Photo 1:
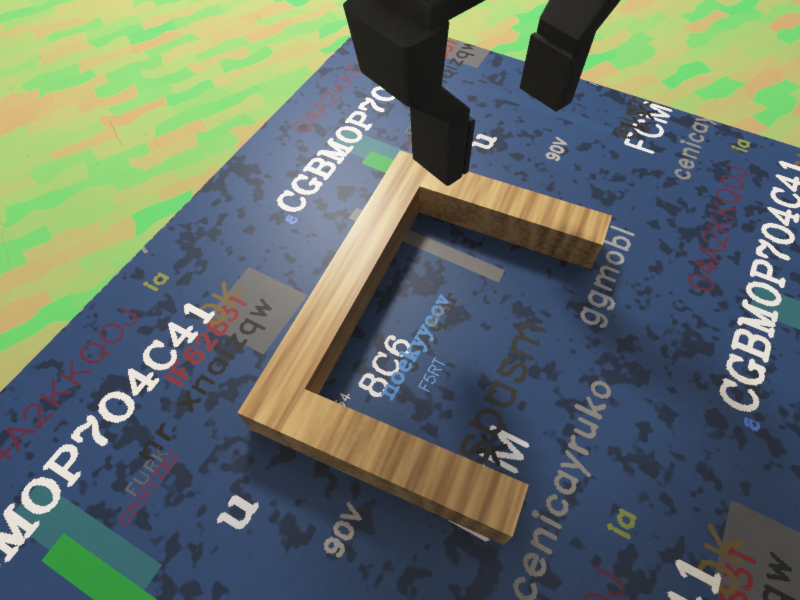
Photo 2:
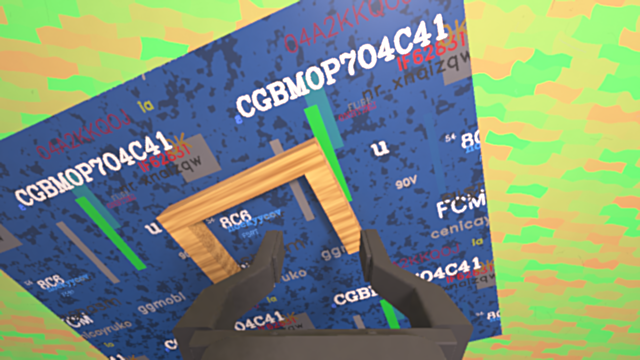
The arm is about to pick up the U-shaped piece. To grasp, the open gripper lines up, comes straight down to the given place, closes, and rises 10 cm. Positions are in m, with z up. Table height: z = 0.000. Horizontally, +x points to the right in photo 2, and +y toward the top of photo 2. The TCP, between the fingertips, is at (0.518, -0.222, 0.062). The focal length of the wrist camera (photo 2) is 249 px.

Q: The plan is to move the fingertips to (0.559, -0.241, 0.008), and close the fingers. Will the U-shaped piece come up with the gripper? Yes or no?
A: No

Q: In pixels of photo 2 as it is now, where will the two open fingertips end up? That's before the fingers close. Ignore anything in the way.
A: (341, 220) and (396, 219)

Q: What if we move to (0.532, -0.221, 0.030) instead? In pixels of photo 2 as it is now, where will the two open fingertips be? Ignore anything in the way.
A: (309, 213) and (372, 212)

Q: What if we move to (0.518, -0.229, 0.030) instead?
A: (290, 222) and (352, 222)

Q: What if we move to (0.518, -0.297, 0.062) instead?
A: (289, 323) and (352, 322)

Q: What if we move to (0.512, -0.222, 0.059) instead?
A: (275, 239) and (349, 239)
